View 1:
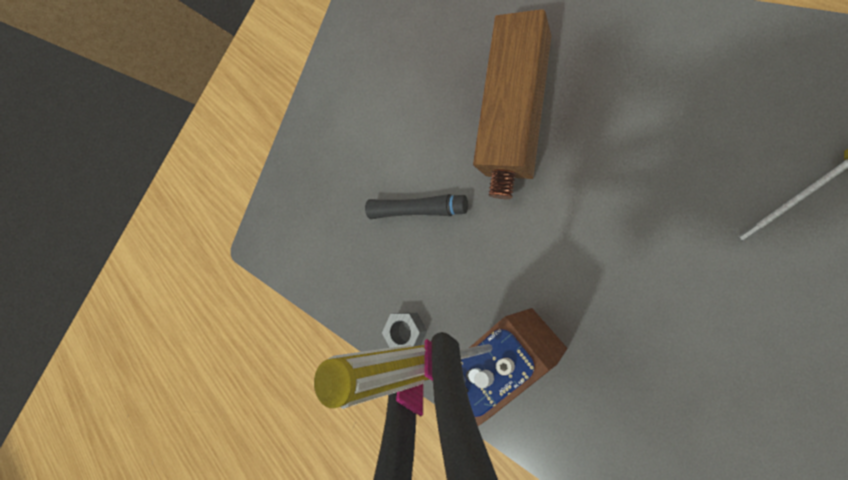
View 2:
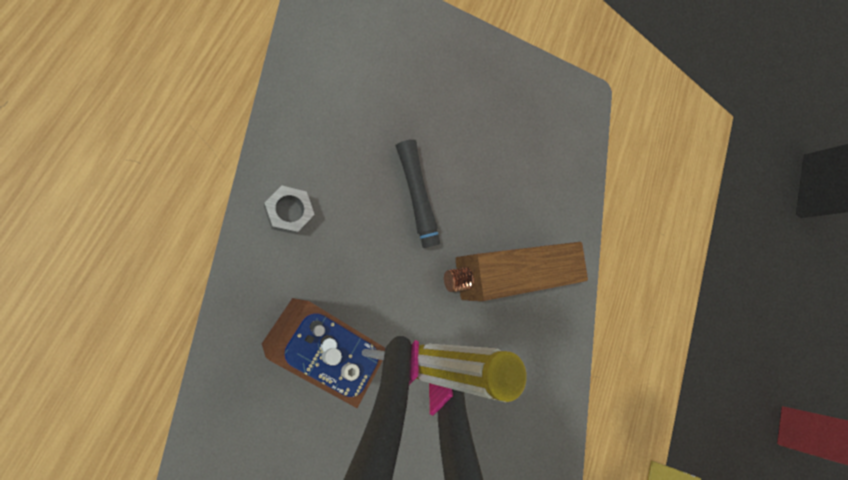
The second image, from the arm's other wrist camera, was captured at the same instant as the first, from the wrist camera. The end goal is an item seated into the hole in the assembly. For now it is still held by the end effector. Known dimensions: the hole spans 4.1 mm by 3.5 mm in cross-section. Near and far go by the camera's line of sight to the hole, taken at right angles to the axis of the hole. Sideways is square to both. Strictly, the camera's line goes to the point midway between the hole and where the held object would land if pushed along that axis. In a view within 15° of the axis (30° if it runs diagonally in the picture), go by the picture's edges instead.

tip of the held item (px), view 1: (489, 347)
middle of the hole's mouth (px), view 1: (503, 367)
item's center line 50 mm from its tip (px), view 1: (440, 358)
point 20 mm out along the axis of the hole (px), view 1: (489, 372)
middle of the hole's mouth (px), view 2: (351, 372)
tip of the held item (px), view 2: (365, 352)
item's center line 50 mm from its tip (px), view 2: (408, 359)
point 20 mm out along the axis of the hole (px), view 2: (365, 377)
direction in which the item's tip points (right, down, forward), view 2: [-0.43, 0.19, 0.88]
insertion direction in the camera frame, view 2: [-0.44, 0.18, 0.88]
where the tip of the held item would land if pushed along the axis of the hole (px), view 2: (364, 352)
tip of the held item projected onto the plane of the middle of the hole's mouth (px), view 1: (490, 347)

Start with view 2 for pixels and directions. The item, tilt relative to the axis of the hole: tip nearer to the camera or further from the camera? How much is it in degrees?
further, 1°

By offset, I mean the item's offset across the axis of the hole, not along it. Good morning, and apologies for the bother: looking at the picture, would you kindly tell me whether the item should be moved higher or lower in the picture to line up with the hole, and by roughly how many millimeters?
Lower, by 9.8 mm

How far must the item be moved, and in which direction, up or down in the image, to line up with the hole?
9.8 mm down

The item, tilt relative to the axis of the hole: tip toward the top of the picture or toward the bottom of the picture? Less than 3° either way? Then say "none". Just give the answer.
none

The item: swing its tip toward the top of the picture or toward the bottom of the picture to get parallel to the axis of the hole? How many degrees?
up, 1°

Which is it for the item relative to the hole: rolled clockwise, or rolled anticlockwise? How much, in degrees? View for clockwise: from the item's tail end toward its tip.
Unclear from this view: probably between 15° clockwise and 16° anticlockwise. I'd look again from closer, or from another side.

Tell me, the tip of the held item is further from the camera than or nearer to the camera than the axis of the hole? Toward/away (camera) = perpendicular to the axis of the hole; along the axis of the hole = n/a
further

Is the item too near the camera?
No

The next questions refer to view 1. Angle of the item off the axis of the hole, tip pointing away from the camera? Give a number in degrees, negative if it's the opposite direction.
-1

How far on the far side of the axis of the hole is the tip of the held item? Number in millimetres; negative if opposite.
3.1

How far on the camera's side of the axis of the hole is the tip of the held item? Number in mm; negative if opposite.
-3.1
